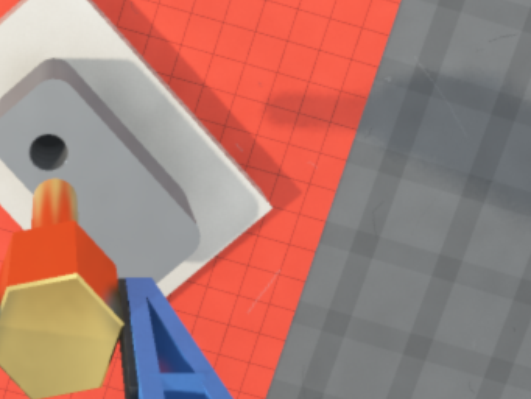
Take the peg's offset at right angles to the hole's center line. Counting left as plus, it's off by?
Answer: -1.9 mm

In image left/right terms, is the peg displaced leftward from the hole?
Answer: No

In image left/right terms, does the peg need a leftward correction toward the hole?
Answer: Yes

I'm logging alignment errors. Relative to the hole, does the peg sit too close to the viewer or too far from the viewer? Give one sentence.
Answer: It sits too close to the viewer.
